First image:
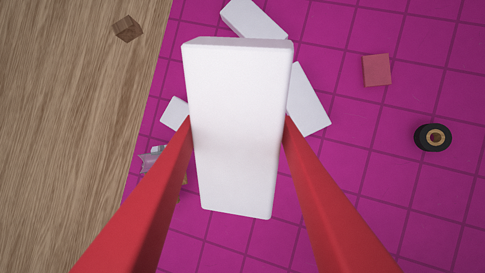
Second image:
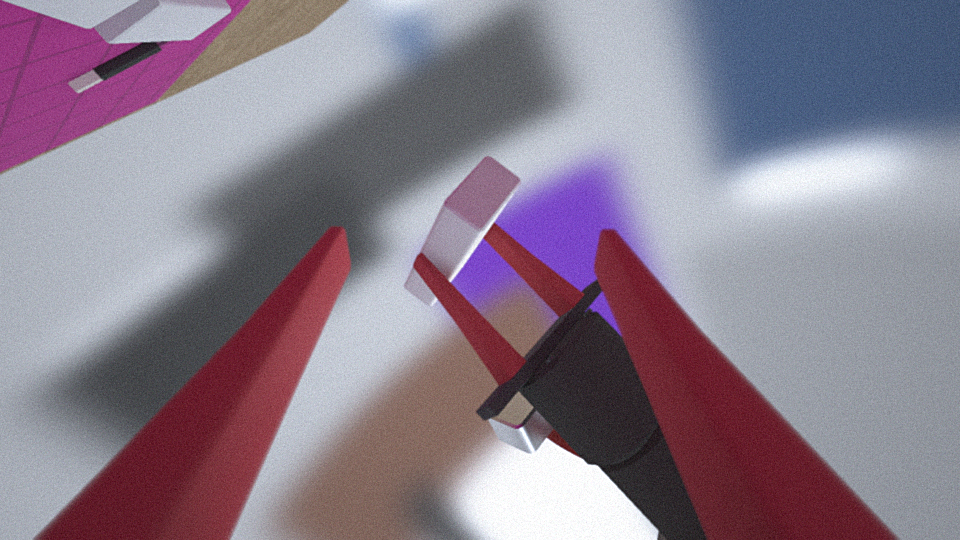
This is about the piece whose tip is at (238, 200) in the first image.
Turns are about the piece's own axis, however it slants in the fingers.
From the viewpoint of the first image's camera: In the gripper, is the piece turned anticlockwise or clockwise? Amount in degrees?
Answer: Clockwise, 11 deg
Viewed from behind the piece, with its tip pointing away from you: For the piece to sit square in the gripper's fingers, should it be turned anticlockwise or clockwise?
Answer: Anticlockwise
